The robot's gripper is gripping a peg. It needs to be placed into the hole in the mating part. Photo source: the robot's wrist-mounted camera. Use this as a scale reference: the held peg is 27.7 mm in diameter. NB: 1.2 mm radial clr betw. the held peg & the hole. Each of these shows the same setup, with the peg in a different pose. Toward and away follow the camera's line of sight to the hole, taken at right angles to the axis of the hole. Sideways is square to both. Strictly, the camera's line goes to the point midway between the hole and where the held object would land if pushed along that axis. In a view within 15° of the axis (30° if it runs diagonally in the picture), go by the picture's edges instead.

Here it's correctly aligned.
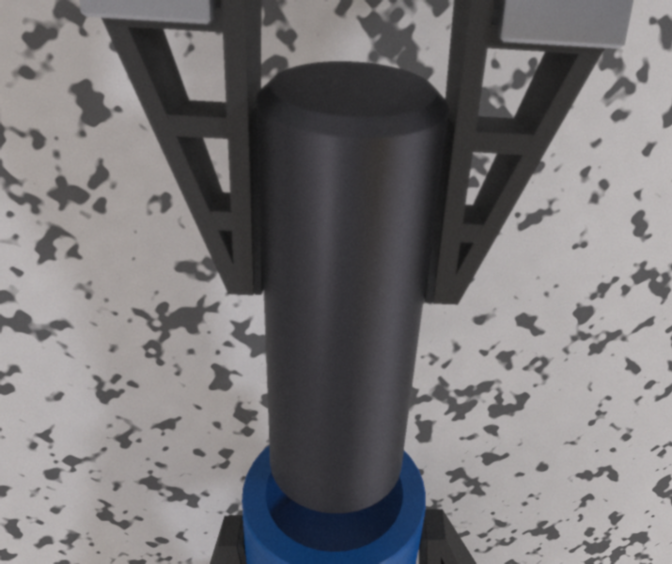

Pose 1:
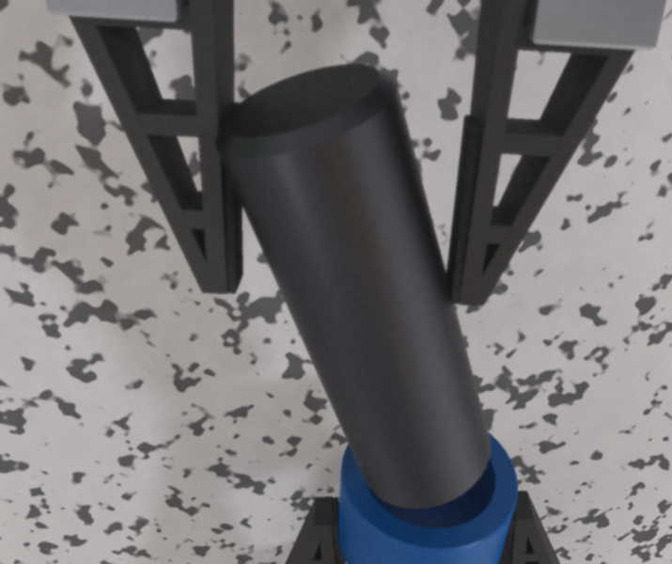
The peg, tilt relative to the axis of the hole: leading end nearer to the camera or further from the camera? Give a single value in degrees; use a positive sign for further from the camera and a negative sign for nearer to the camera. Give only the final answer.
5
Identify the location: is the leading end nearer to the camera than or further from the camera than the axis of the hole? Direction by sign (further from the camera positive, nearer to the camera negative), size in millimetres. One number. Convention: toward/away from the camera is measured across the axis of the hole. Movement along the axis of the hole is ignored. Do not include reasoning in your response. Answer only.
-5.9
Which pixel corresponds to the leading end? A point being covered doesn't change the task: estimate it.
x=426, y=457
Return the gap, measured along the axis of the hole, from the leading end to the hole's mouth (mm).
11.0 mm

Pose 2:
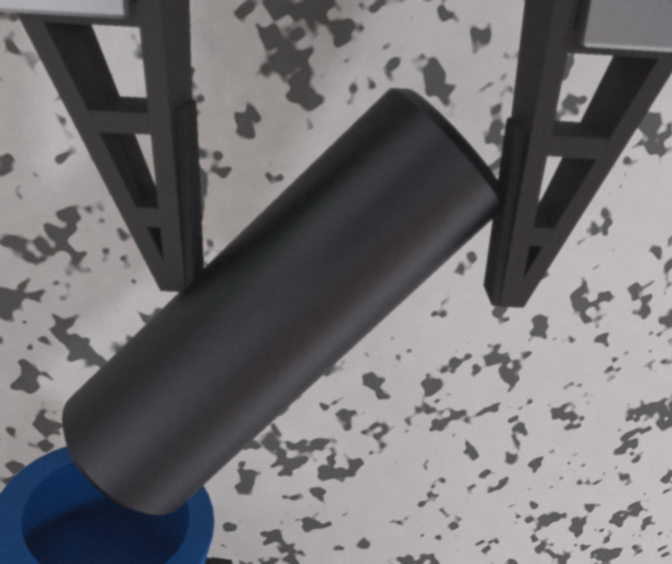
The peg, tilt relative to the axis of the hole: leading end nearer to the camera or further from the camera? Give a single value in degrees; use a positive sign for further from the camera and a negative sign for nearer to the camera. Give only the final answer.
-10
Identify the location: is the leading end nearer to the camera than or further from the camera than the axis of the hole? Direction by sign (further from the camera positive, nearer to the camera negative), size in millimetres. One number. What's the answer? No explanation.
-0.7
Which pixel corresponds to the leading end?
x=120, y=457
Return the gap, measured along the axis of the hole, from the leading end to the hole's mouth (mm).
15.9 mm

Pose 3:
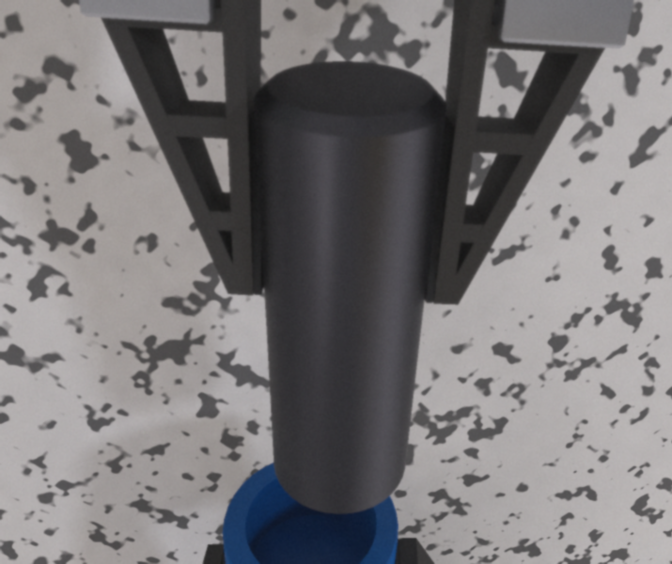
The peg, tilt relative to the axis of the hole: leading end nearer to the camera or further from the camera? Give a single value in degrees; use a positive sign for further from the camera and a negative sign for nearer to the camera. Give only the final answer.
0
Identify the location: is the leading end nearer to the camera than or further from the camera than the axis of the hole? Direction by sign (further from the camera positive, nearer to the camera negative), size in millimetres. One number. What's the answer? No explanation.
-0.8
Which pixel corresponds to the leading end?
x=339, y=463
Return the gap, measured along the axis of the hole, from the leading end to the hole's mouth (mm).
21.1 mm

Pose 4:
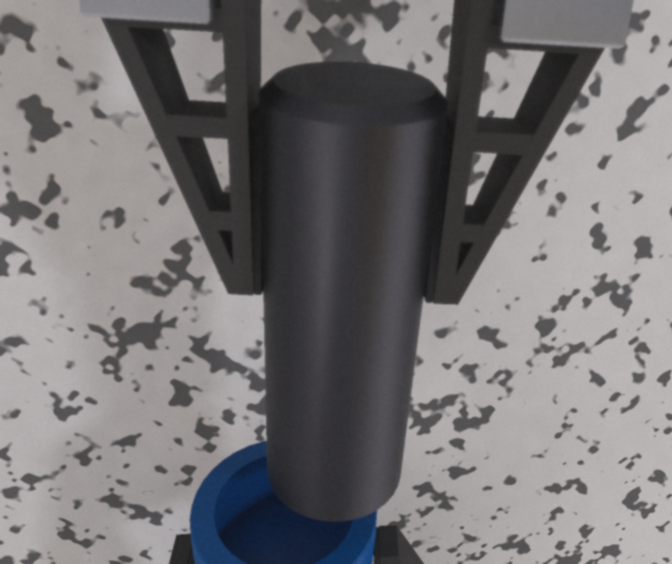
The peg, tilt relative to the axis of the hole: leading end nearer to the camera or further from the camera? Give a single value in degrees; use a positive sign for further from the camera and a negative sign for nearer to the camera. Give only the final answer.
-2
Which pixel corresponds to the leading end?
x=334, y=472
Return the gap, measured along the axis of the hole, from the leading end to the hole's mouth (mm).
11.3 mm

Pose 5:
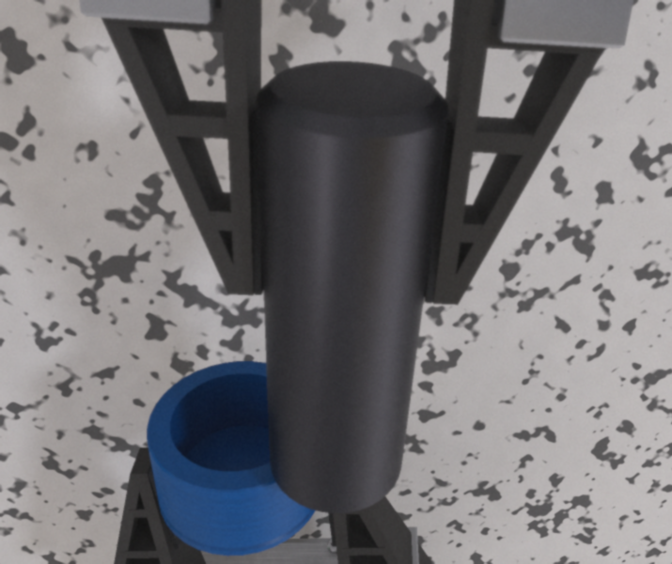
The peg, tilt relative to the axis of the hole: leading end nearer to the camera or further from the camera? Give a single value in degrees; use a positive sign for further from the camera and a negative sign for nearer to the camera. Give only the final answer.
0
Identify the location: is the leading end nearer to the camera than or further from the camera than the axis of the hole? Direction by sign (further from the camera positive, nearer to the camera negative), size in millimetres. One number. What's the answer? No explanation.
-16.2
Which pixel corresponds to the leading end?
x=336, y=463
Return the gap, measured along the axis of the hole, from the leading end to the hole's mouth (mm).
2.3 mm

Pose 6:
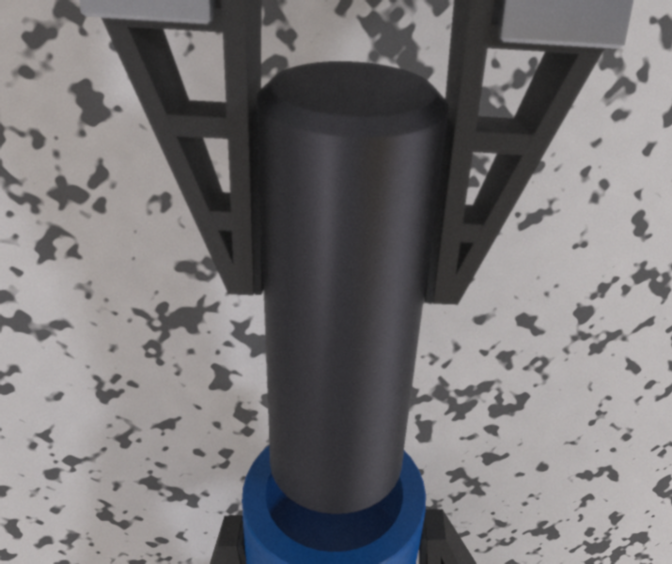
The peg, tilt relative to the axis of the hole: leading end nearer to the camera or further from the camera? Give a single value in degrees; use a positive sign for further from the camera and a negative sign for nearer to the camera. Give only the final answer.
0
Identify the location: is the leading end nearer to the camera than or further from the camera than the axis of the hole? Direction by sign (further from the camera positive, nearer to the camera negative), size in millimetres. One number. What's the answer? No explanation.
0.0
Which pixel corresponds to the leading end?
x=336, y=463
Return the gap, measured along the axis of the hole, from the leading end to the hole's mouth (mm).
8.6 mm

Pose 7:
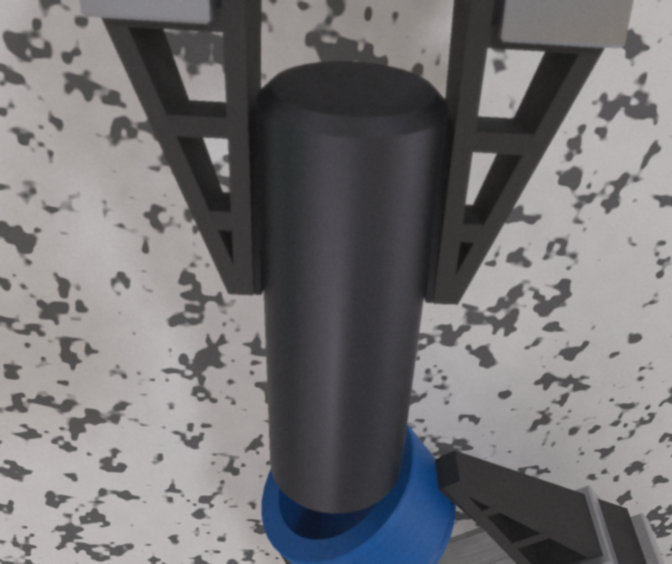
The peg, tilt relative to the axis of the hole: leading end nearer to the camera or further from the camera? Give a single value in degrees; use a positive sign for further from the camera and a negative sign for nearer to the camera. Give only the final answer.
16
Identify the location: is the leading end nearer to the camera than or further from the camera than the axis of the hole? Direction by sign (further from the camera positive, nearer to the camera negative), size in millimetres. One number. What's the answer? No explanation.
-6.9
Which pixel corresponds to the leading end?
x=336, y=463
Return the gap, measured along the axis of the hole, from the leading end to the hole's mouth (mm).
9.1 mm
